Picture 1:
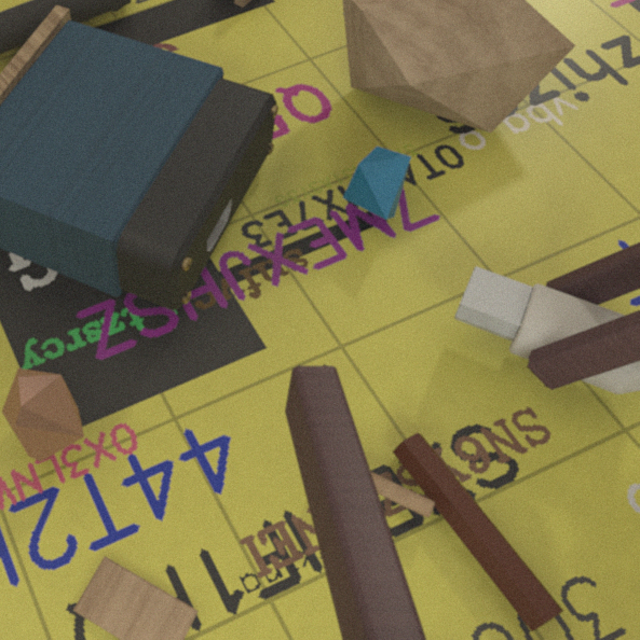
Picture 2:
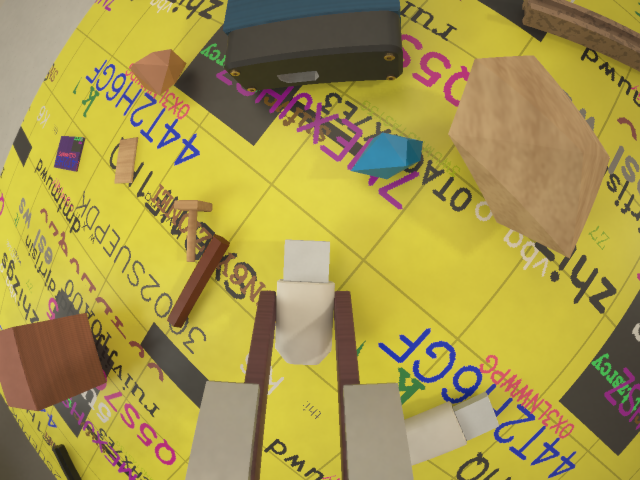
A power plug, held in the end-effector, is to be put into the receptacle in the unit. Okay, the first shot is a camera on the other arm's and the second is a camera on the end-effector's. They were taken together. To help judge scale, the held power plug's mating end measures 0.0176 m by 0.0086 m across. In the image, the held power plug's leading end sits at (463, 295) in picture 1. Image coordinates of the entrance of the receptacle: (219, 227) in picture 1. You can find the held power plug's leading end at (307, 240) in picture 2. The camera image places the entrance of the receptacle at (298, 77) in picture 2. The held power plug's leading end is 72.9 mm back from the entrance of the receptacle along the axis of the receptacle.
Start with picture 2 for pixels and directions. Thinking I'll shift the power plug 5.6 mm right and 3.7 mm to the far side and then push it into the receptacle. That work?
No. That move goes the wrong way. Turn the power plug 13° counterclockwise, as seen from its tail end. Move the power plug 5.6 mm left and 3.7 mm to the far side. Then guide it straight in.
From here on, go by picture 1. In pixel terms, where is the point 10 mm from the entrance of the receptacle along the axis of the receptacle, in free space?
(249, 238)
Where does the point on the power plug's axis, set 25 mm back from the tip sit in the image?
(554, 329)
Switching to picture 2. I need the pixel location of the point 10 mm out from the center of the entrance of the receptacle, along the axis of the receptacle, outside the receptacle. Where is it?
(298, 97)
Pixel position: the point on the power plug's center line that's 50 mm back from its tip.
(302, 360)
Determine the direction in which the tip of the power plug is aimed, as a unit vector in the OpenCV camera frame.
[0.04, -1.00, 0.02]
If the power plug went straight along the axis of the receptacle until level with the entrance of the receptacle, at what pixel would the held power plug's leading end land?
(311, 73)
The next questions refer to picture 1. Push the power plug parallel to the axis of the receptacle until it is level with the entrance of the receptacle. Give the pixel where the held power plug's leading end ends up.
(227, 208)
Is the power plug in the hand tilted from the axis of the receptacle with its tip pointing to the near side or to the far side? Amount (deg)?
Far side, 2°
